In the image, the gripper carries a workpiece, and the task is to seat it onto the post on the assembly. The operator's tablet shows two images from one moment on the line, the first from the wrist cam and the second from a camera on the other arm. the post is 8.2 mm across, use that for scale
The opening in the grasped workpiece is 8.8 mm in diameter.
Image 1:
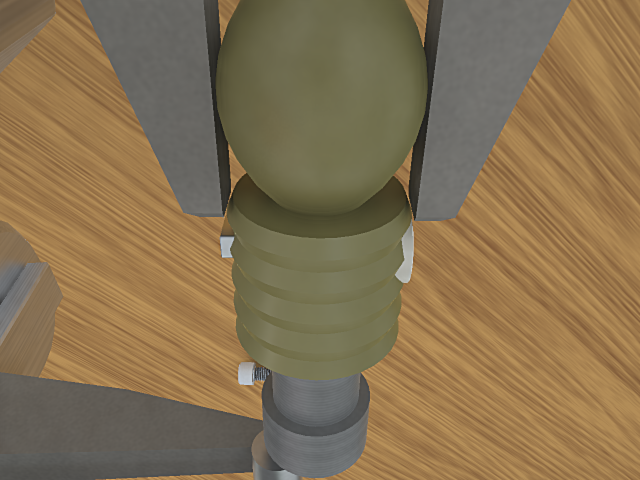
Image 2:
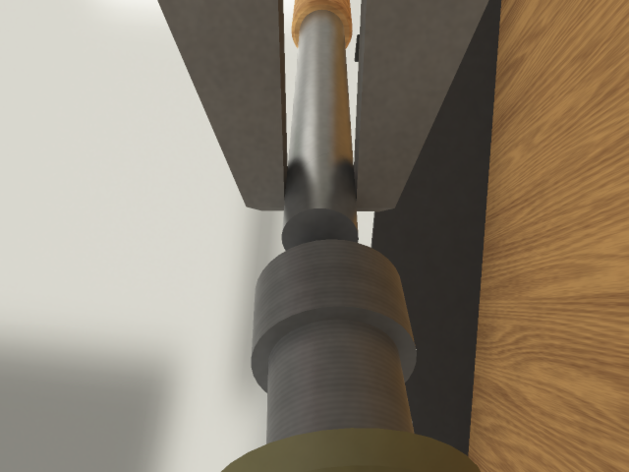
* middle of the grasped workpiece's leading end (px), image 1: (315,434)
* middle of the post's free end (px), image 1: (277,447)
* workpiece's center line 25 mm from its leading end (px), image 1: (317,312)
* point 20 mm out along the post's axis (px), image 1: (275,361)
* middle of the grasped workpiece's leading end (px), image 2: (328,294)
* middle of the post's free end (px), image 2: (319,238)
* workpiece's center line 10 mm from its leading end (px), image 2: (334,367)
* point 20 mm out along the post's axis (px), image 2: (318,399)
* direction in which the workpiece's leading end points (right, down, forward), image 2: [-0.03, -0.64, 0.77]
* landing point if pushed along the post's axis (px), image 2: (328,278)
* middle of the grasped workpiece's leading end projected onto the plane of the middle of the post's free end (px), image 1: (314,443)

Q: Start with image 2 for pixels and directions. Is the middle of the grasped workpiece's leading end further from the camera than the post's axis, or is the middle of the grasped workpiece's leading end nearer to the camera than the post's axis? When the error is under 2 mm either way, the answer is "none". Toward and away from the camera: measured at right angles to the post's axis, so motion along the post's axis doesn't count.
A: further

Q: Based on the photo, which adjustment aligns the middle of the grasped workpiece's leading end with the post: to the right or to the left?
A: left

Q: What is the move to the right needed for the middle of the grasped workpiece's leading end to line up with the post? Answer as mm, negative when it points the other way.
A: -0.9

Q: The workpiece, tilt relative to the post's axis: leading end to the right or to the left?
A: left

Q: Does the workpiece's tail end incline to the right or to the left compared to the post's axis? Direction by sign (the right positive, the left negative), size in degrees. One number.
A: 3

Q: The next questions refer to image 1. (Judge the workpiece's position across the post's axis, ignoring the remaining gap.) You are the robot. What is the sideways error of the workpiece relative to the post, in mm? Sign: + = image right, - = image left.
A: +5.9 mm

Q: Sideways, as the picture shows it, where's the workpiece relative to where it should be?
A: Too far right
